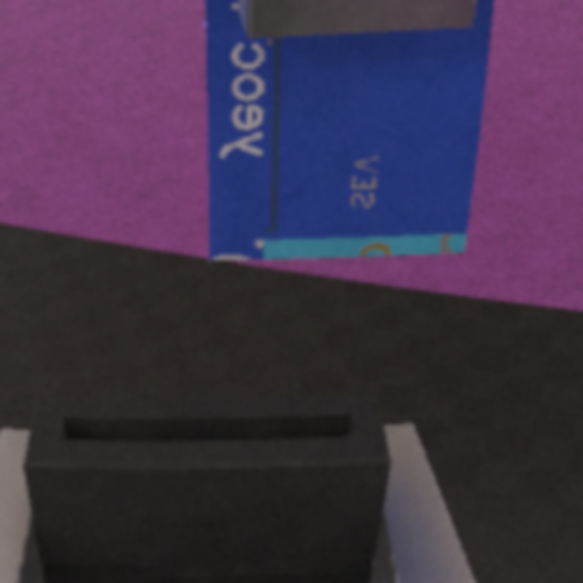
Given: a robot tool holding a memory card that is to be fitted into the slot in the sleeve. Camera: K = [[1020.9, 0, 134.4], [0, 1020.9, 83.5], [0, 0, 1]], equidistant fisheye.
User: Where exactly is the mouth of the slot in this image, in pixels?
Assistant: (207, 429)
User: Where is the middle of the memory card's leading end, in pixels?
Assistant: (337, 252)
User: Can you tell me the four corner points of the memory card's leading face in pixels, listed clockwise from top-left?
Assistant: (209, 249), (459, 241), (463, 254), (209, 262)
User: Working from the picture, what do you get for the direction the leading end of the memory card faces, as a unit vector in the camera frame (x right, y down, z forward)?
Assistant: [0.05, 0.90, 0.44]
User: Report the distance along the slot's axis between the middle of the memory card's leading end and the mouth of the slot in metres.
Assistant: 0.0069 m
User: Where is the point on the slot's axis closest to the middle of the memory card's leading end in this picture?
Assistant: (206, 369)
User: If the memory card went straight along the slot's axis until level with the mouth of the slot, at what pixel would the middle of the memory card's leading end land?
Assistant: (333, 310)
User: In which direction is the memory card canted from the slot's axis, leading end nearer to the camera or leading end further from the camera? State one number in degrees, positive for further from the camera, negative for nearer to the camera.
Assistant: 0
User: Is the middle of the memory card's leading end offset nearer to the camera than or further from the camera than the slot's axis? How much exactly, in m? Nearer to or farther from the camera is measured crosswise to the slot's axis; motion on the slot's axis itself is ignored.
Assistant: 0.0169 m further
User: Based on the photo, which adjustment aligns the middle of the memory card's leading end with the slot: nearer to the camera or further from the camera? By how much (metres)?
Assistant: 0.0169 m nearer
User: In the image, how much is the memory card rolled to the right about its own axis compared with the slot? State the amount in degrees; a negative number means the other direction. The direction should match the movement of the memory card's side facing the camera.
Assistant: 0
